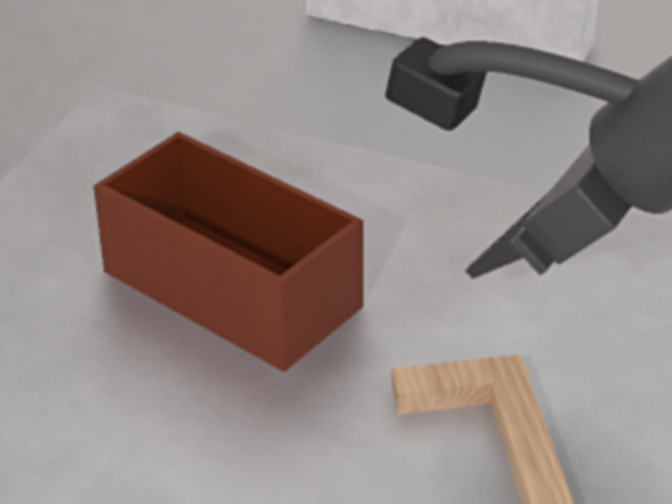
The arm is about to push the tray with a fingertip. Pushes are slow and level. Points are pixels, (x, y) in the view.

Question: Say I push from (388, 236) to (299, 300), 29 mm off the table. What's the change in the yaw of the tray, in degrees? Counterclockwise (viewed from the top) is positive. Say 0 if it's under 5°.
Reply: -26
